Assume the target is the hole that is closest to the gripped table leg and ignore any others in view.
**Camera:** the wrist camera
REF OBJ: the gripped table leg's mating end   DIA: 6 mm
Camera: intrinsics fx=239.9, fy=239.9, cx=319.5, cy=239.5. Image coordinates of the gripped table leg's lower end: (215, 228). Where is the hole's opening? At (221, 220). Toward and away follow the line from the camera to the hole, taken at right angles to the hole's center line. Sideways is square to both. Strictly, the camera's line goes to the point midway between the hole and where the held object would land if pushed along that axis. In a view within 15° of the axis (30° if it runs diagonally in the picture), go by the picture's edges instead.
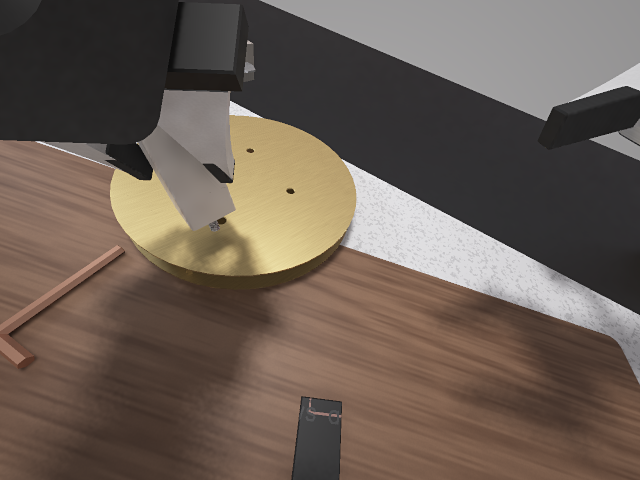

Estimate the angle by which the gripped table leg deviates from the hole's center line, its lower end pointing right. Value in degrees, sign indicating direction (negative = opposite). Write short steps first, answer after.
Lower end at (215, 228)
50 mm back along its center line: (184, 164)
If it were straight, that would be at (200, 168)
The difference has a component of 15.1 px left
At about 2.15 px/mm, that's 15.1 / 2.15 = 7.0 mm
Its tail end leans asin(7.0 / 50) = 8° that way, so its lower end points right
Final answer: 8
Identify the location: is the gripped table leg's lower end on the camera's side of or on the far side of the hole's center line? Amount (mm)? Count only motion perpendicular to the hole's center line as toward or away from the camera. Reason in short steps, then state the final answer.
Lower end at (215, 228), hole at (221, 220)
Gap along the axis ≈ 4.3 mm
Pushed straight in, it lands at (216, 232)
Its miss has a component of 11.3 px towards the camera
Scale that way ≈ 1.1 px/mm
Offset = 11.3 / 1.1 = 10.3 mm
Final answer: Camera's side, 10.3 mm
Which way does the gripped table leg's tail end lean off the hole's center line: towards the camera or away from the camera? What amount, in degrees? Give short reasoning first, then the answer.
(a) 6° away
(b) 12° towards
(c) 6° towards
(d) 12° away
Lower end at (215, 228)
50 mm back along its center line: (184, 164)
If it were straight, that would be at (200, 168)
The difference has a component of 6.2 px away from the camera
At about 1.26 px/mm, that's 6.2 / 1.26 = 4.9 mm
Its tail end leans asin(4.9 / 50) = 6° that way, so its lower end points towards the camera
Final answer: a
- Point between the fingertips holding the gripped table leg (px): (187, 169)
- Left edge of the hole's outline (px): (216, 221)
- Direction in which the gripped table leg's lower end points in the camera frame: [-0.03, 0.62, 0.78]
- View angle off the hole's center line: 41°
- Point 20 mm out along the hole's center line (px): (217, 200)
